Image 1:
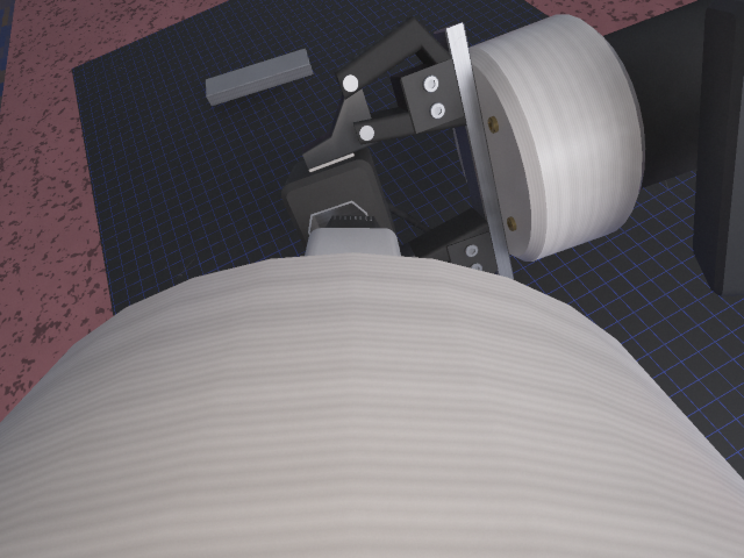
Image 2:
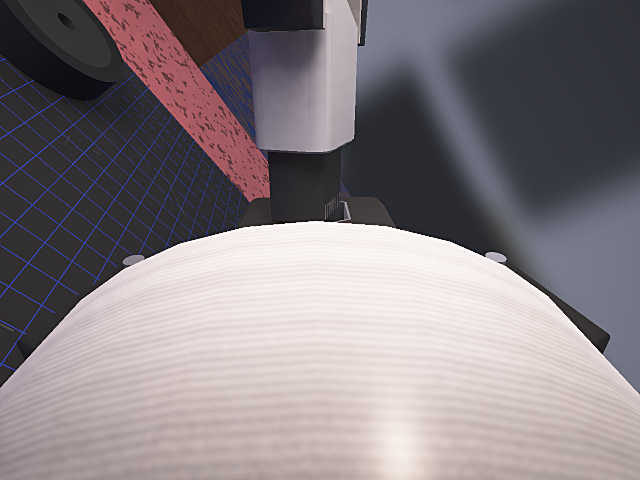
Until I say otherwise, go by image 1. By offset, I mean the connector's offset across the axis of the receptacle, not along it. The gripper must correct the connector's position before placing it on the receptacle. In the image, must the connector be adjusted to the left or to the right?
To the left
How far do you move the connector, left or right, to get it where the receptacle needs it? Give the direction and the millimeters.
4.8 mm left
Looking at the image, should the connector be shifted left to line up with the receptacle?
Yes
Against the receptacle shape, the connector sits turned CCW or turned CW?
CW
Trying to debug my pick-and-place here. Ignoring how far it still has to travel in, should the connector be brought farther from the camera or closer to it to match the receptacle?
Closer
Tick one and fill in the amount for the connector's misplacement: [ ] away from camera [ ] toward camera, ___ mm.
Away from camera, 1.8 mm
